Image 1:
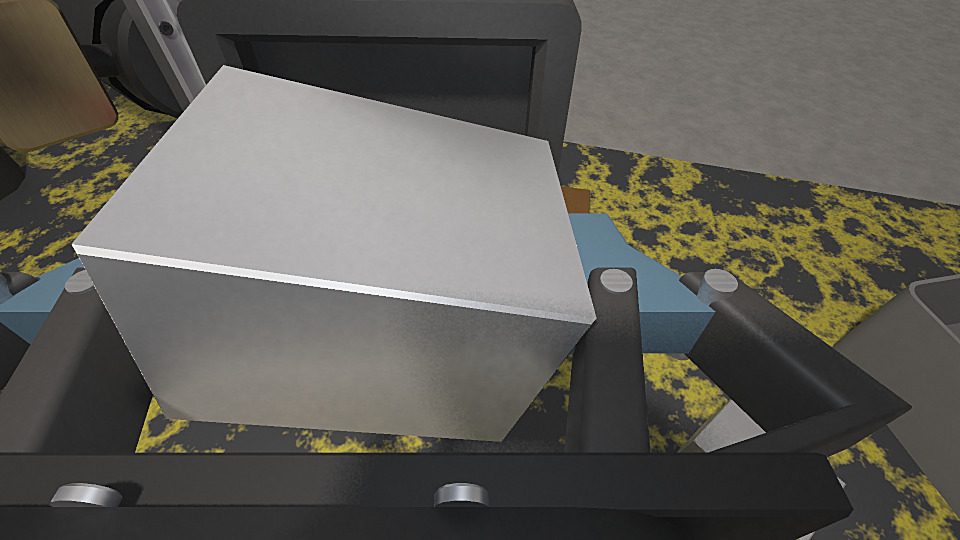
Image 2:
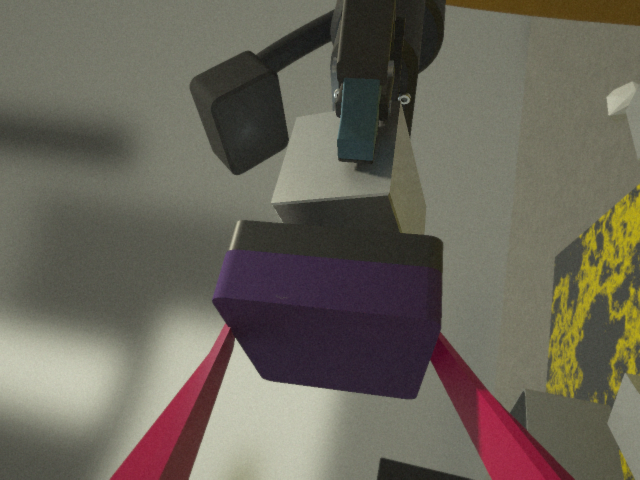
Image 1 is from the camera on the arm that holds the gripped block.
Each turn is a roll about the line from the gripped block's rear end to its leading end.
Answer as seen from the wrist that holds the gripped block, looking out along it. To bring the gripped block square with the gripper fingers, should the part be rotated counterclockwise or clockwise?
Counterclockwise
